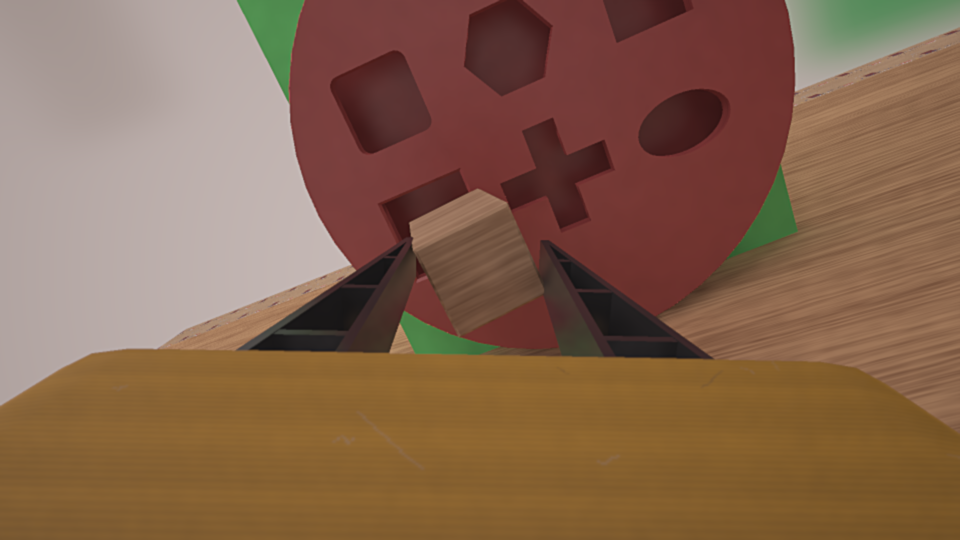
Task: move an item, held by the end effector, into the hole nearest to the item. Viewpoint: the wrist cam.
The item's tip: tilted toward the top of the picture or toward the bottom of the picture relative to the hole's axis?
Down
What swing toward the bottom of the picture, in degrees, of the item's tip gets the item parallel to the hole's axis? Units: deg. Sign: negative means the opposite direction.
-4
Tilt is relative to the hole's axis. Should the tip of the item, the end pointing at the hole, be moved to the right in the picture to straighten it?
Yes
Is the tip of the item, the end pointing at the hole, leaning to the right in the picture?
No
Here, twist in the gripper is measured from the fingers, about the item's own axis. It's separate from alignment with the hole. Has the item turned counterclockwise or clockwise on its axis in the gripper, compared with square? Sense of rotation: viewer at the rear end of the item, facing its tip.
Counterclockwise
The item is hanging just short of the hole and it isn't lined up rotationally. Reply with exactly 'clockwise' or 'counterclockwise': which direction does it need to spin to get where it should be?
clockwise
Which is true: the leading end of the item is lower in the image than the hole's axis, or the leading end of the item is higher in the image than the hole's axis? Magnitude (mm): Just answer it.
Lower, 1.1 mm
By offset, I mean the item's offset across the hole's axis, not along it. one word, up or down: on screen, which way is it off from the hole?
down
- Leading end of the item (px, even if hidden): [460, 238]
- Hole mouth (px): [437, 227]
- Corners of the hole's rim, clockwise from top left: [380, 205], [459, 171], [492, 249], [417, 280]
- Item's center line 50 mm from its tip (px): [477, 264]
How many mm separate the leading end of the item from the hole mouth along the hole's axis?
Hard to tell from nearly end-on: roughly 3 to 28 mm. A look from the side would settle it.
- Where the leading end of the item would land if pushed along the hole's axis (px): [461, 229]
